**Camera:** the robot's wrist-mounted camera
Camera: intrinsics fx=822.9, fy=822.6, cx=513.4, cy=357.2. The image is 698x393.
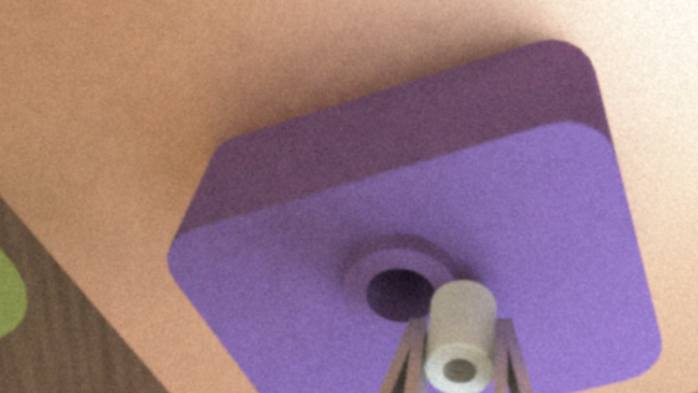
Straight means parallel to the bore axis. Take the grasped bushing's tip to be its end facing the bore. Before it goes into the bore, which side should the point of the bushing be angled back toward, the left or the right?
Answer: It should be angled back toward the left.
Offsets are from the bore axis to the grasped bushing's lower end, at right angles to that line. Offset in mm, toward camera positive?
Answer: -1.2 mm
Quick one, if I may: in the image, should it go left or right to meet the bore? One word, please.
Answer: left
